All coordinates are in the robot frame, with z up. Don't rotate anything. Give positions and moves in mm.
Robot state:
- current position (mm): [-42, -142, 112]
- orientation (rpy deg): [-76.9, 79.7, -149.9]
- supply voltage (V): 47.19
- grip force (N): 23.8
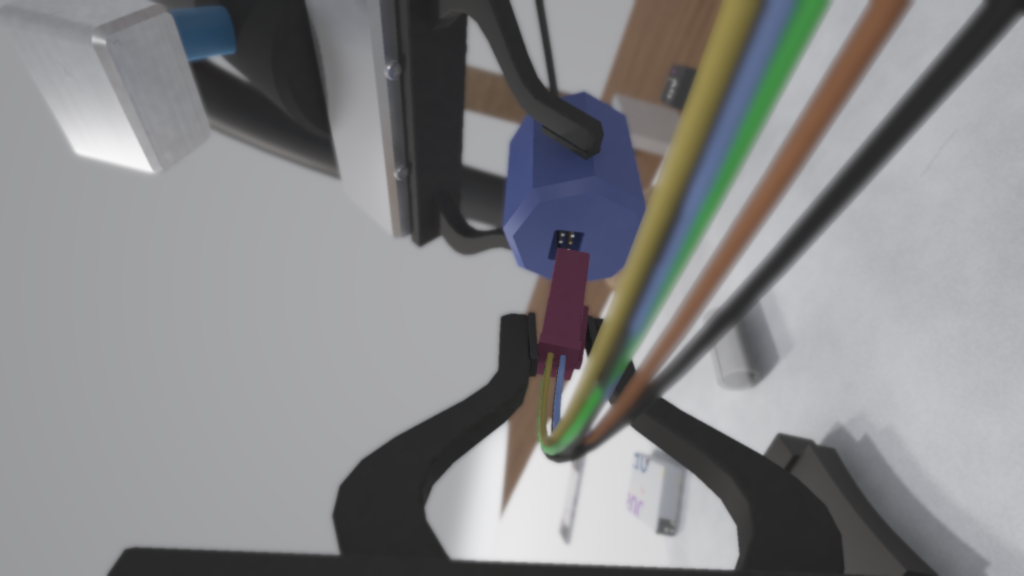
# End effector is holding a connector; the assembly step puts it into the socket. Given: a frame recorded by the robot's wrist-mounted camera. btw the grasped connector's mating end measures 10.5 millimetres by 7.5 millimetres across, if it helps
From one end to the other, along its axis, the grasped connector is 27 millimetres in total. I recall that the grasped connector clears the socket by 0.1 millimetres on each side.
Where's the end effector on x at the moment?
-42
